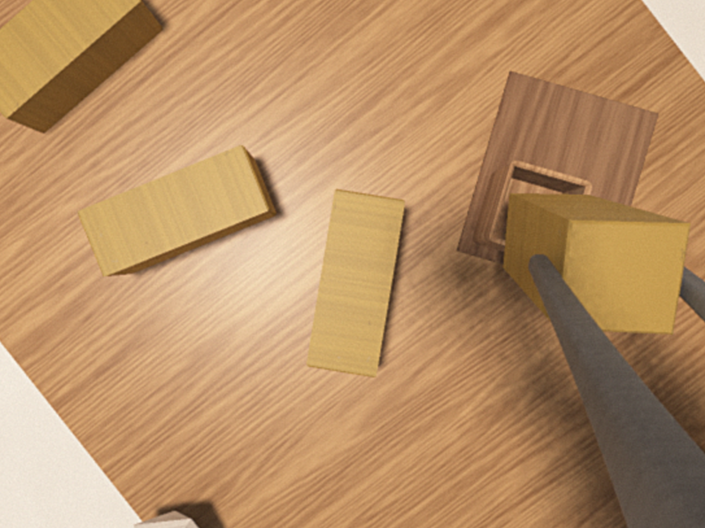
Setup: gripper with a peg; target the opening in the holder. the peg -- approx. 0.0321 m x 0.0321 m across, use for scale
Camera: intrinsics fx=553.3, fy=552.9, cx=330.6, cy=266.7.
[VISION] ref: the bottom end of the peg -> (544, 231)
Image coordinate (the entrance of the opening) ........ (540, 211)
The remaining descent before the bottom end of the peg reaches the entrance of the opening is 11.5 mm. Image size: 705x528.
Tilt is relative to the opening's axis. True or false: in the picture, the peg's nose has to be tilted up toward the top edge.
False
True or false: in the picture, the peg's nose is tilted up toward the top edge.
True
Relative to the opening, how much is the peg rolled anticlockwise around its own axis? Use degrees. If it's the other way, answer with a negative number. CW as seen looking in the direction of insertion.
15
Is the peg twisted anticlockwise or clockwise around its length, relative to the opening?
anticlockwise
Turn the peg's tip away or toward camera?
toward
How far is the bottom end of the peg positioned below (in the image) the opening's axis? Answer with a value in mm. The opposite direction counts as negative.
8.9
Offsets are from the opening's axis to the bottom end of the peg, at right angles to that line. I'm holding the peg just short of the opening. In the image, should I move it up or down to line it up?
up
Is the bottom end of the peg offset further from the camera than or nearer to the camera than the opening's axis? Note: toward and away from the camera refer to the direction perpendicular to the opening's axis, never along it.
nearer
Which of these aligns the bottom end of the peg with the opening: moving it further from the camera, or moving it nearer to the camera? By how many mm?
further, 3.8 mm
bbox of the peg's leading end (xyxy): [504, 194, 586, 267]
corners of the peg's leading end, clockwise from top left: (510, 194), (586, 196), (577, 267), (504, 265)
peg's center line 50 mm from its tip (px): (584, 255)
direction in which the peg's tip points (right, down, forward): [0.11, -0.23, 0.97]
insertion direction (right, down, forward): [0.01, -0.02, 1.00]
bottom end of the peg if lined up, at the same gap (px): (550, 209)
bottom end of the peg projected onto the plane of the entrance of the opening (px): (535, 232)
